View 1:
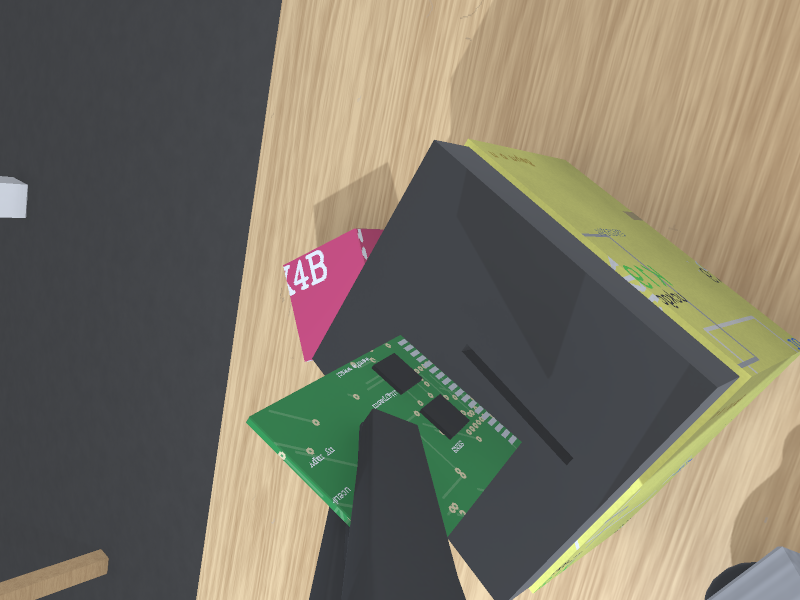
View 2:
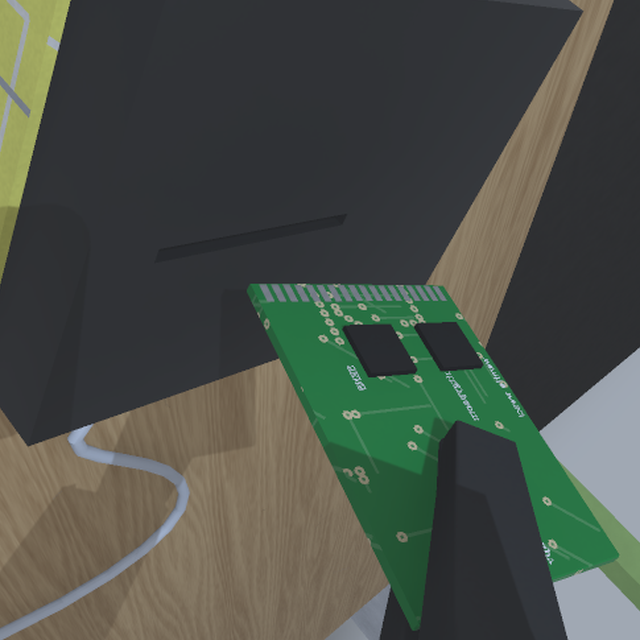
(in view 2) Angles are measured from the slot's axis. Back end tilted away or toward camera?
toward
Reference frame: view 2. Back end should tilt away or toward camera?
away
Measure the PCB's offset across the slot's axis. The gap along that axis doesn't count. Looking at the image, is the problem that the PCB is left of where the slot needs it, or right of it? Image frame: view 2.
It's right of it.
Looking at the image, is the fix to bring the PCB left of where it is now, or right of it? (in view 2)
The fix is to bring it left.
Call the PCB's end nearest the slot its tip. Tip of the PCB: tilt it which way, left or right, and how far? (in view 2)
12° to the left
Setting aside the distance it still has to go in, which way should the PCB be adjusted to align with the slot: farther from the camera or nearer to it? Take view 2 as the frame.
Nearer
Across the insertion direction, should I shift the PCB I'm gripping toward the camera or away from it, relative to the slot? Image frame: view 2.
I should shift it toward the camera.
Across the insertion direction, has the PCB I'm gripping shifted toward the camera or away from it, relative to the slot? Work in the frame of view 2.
It has shifted away from the camera.
